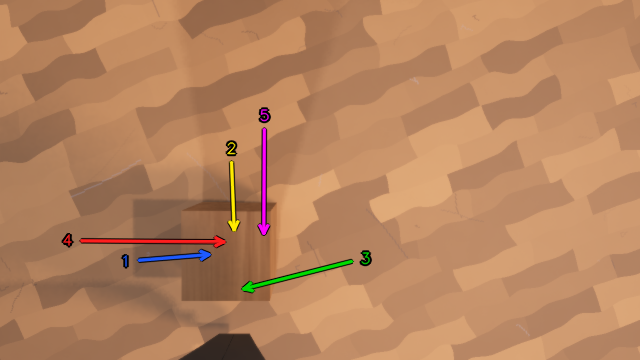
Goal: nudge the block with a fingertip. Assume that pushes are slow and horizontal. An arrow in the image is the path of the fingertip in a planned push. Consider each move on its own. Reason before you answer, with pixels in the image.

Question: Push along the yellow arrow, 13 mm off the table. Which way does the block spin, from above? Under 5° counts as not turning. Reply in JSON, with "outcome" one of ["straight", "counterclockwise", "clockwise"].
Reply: Center of mass: [233, 247]
Path: [231, 162] to [234, 229]
The line of the push goes through the center of mass.
That leaves almost no lever to turn it.
Answer: {"outcome": "straight"}

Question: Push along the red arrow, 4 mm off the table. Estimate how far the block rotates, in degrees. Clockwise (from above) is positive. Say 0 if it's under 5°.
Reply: Center of mass: [233, 247]
Path: [81, 240] to [223, 241]
The line of the push goes through the center of mass.
That leaves almost no lever to turn it.
Answer: 0

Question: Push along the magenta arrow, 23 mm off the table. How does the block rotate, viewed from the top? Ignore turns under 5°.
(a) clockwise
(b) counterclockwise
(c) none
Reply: Center of mass: [233, 247]
Path: [264, 129] to [263, 233]
Looking along the push, its line passes 12 mm left of the center of mass.
Pushing on the left turns it clockwise.
Answer: a

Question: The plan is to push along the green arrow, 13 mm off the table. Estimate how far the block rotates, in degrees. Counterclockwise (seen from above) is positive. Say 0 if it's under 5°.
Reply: Center of mass: [233, 247]
Path: [351, 261] to [243, 288]
Looking along the push, its line passes 16 mm left of the center of mass.
Pushing on the left turns it clockwise.
Answer: -46
